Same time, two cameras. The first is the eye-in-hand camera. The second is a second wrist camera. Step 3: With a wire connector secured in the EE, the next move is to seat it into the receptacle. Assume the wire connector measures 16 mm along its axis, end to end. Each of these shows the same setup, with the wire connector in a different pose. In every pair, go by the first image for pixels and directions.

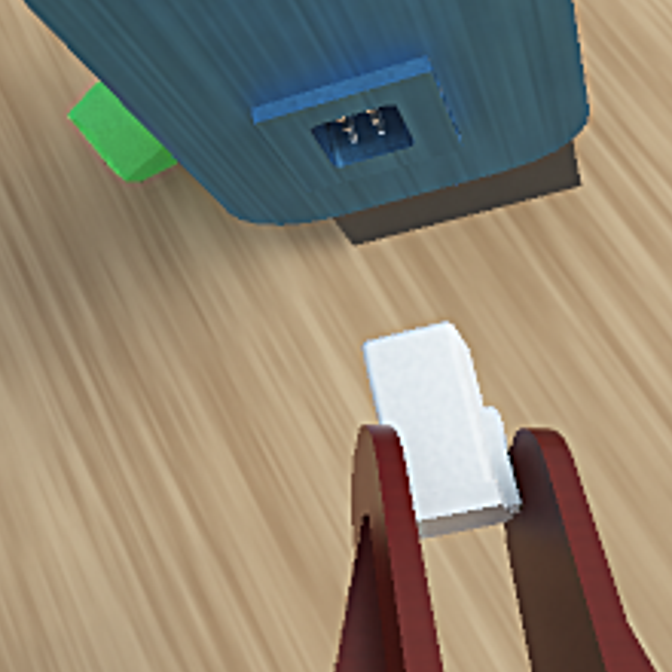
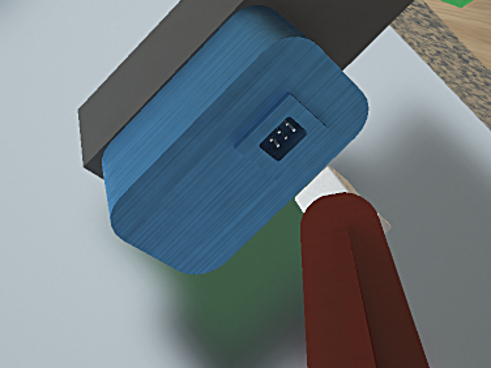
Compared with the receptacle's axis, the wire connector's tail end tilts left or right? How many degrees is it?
0°

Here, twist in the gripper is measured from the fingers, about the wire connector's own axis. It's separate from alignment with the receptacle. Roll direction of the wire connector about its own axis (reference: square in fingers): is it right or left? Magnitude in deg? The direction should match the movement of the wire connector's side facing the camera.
Left, 22°

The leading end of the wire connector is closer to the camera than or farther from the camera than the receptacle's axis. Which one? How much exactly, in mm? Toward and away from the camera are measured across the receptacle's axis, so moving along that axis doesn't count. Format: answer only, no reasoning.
Farther, 0.1 mm

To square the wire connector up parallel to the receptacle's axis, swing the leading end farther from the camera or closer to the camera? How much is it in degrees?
0°

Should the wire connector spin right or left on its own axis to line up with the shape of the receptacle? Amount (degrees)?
0°
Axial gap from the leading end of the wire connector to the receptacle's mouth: 22.1 mm

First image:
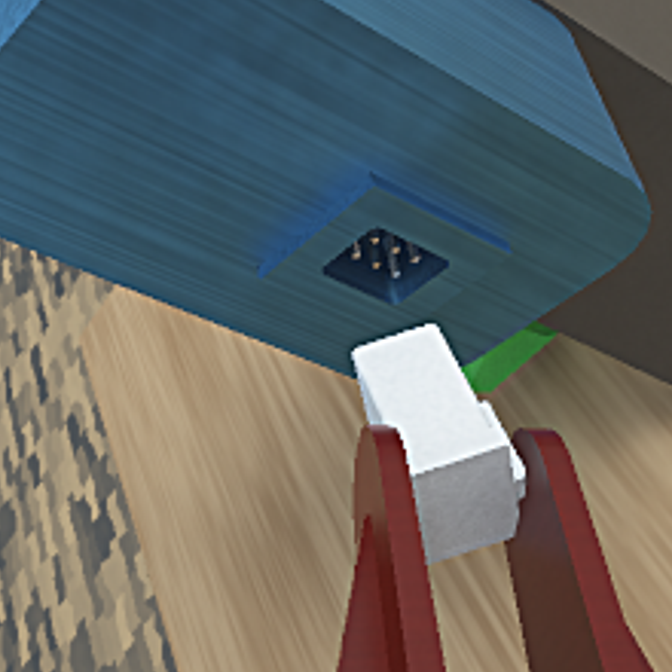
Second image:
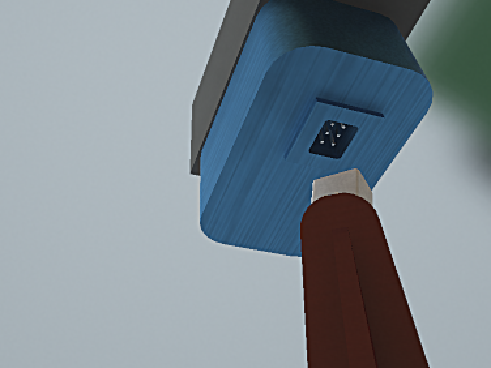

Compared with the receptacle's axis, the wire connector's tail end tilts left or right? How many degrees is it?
Right, 9°

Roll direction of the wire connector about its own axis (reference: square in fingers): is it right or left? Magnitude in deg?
Left, 16°

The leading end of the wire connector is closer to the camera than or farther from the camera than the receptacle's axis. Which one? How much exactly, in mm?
Closer, 1.2 mm

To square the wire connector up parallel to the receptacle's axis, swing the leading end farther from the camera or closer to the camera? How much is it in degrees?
Closer, 10°

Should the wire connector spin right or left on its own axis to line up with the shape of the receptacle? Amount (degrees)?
Left, 40°
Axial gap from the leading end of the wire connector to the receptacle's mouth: 13.6 mm

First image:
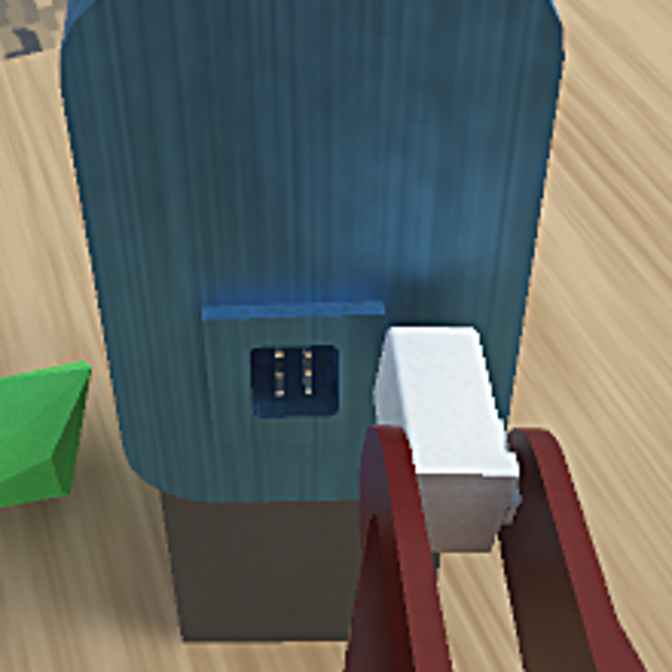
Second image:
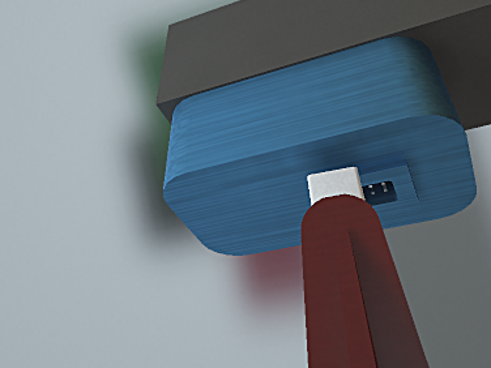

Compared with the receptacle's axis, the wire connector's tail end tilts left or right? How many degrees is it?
Right, 1°

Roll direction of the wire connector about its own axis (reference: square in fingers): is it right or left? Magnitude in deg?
0°

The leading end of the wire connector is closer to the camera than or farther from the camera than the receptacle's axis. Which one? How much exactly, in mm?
Closer, 4.7 mm

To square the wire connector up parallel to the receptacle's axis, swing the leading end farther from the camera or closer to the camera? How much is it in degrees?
Farther, 2°

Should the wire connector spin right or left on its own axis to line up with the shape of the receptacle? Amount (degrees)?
Left, 6°
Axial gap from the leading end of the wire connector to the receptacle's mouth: 2.5 mm

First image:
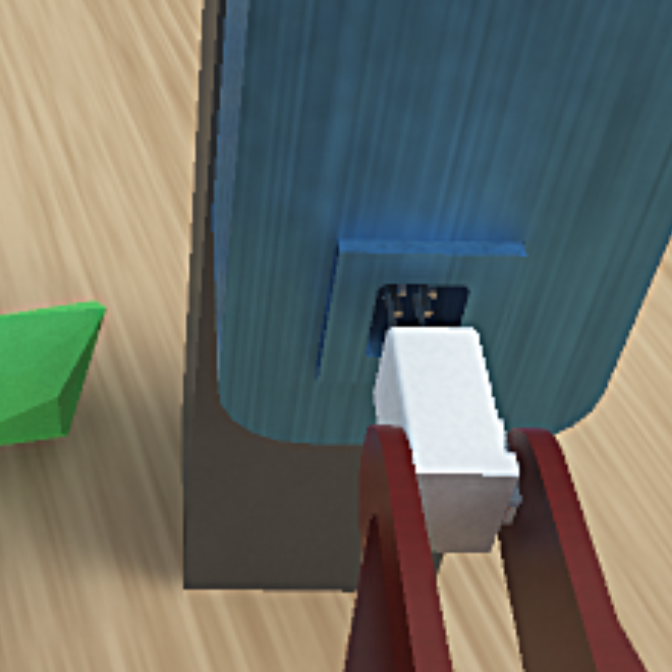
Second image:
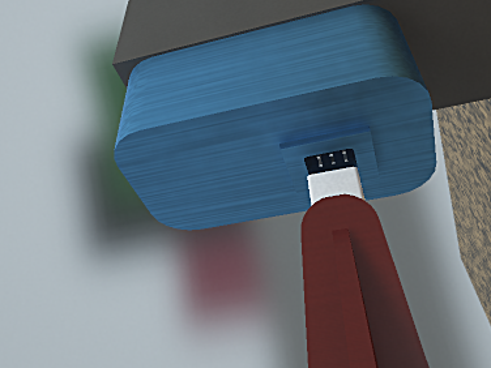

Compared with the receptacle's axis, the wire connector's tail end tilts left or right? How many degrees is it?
0°

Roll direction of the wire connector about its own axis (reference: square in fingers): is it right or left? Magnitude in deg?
0°

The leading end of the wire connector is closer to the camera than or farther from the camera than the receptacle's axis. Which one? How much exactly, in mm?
0.0 mm

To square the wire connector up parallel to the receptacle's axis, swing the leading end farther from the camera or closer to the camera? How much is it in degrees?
0°

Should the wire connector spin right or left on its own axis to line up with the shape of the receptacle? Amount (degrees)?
0°
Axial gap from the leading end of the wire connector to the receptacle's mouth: 4.8 mm
